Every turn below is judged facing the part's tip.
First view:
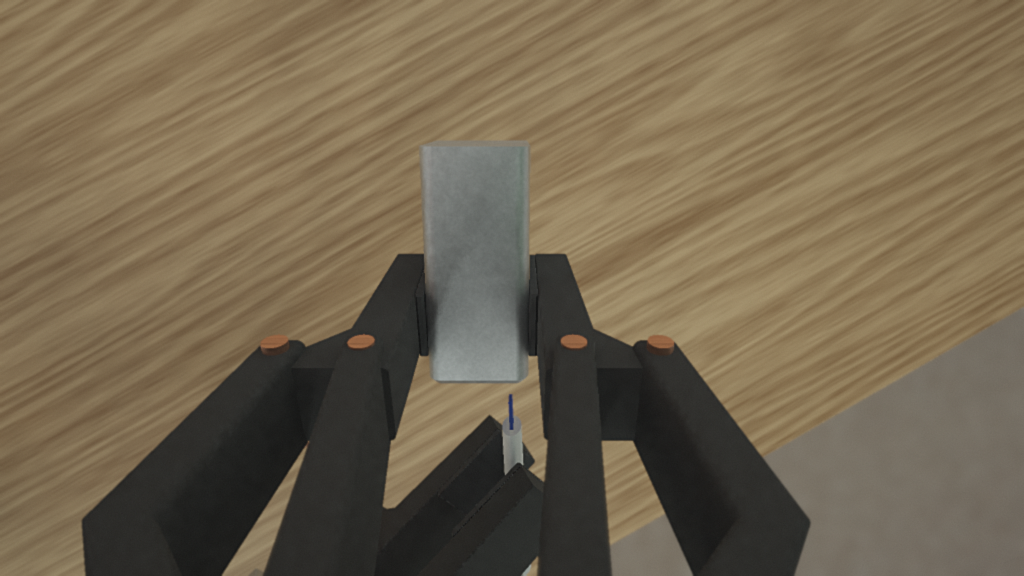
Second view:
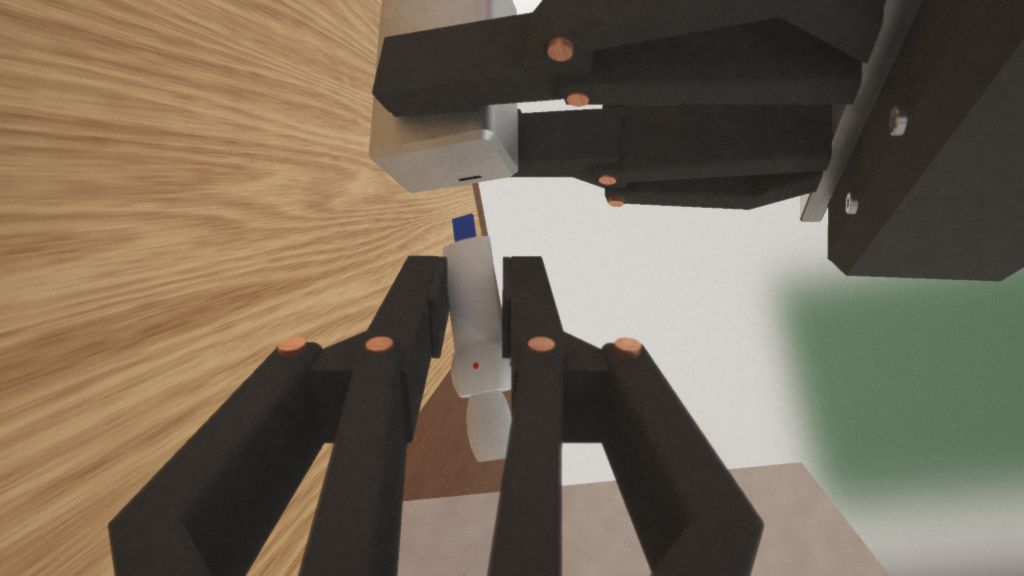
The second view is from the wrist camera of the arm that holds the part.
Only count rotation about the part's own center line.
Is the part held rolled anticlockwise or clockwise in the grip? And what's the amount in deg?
clockwise, 21°
